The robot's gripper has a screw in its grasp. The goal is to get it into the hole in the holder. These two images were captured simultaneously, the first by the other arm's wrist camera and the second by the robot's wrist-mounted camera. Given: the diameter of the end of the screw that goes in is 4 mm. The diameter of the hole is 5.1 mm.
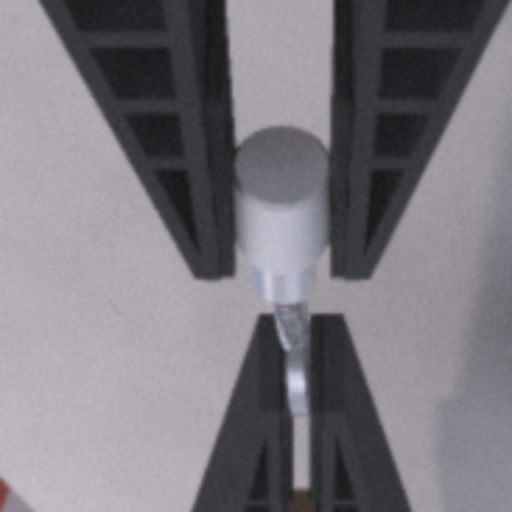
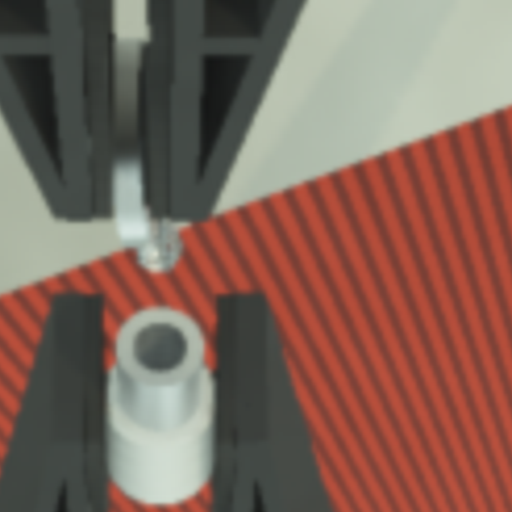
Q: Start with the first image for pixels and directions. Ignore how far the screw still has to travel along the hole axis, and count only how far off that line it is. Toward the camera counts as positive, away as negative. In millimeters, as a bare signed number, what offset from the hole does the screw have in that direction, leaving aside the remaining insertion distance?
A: -3.4

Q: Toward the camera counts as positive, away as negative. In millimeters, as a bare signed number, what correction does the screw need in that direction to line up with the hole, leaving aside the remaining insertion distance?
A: 3.4

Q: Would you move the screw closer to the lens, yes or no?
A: Yes

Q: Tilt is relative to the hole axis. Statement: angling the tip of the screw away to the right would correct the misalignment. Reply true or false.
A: true
